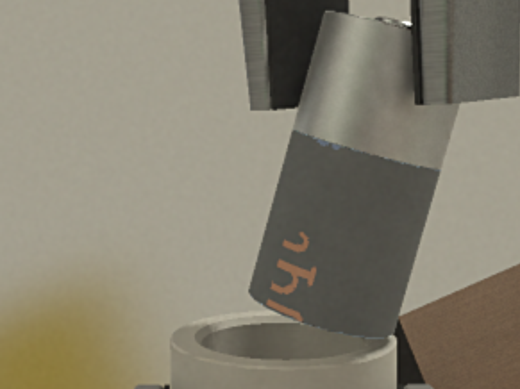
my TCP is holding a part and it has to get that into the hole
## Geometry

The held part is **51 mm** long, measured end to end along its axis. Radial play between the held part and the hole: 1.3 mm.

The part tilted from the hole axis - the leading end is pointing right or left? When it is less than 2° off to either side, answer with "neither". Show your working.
Leading end at (320, 312)
50 mm back along its center line: (399, 30)
If it were straight, that would be at (322, 20)
The difference has a component of 77.5 px right
At about 5.97 px/mm, that's 77.5 / 5.97 = 13.0 mm
Its back end leans asin(13.0 / 50) = 15° that way, so its leading end points left
=> Left
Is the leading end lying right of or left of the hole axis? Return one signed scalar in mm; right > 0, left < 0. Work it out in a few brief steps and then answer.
Leading end at (320, 312), hole at (283, 335)
Gap along the axis ≈ 4.6 mm
Pushed straight in, it lands at (320, 338)
Its miss has a component of 37.3 px right
Scale that way ≈ 5.76 px/mm
Offset = 37.3 / 5.76 = 6.5 mm
=> 6.5
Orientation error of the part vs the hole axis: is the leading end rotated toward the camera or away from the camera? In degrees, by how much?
0°
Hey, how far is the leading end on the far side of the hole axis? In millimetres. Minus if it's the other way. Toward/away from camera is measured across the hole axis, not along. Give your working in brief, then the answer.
Leading end at (320, 312), hole at (283, 335)
Gap along the axis ≈ 4.6 mm
Pushed straight in, it lands at (320, 338)
Its miss has a component of 1.9 px toward the camera
Scale that way ≈ 1.45 px/mm
Offset = 1.9 / 1.45 = 1.3 mm
=> -1.3
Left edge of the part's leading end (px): (248, 292)
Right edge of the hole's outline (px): (365, 336)
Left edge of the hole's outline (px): (201, 334)
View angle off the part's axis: 78°
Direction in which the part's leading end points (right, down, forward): [-0.26, 0.96, 0.10]
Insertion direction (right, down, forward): [0.00, 1.00, 0.09]
